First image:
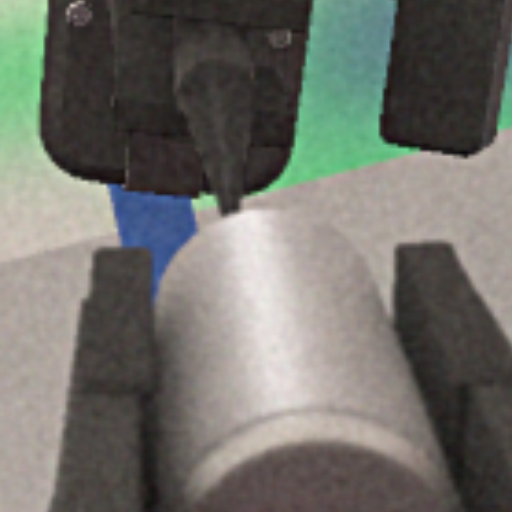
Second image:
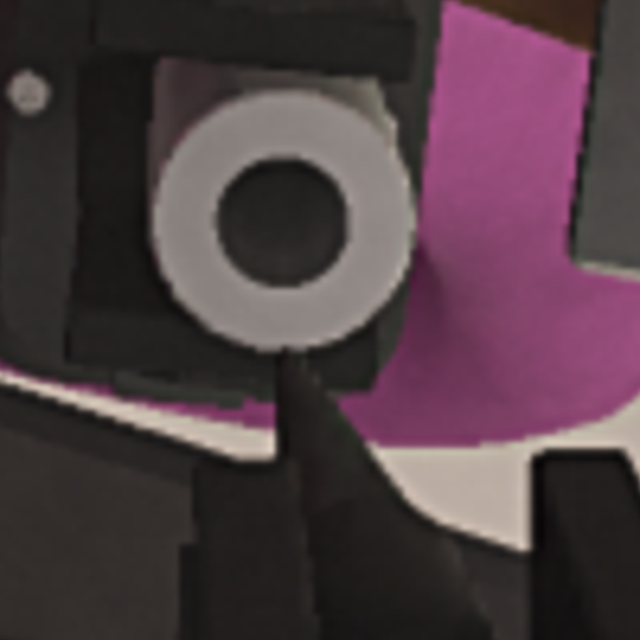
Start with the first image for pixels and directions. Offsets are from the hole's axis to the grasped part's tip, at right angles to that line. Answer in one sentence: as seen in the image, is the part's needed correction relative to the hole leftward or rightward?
Its needed correction is rightward.
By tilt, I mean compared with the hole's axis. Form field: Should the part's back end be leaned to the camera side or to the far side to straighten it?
The back end should be leaned 3.4° to the far side.
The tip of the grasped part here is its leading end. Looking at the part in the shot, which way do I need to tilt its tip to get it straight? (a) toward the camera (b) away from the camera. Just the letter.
a
